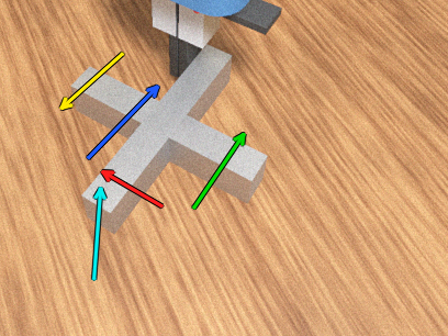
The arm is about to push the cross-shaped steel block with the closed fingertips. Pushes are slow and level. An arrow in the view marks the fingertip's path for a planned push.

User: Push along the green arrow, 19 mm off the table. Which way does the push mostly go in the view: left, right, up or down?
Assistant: up

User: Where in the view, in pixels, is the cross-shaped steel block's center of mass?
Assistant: [164, 131]

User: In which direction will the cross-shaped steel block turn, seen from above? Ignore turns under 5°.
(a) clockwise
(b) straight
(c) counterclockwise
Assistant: c
